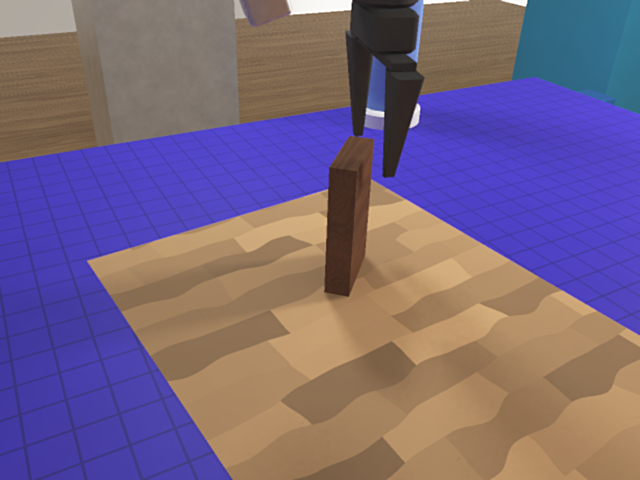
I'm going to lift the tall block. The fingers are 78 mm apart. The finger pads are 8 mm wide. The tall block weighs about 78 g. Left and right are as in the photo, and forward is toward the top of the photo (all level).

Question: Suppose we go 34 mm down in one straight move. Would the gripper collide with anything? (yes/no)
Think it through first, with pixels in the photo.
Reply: Path of the gripper's tip: [372, 154] to [368, 193]
Height above the table: 92 mm to 57 mm
Nothing is in the way.
Answer: no
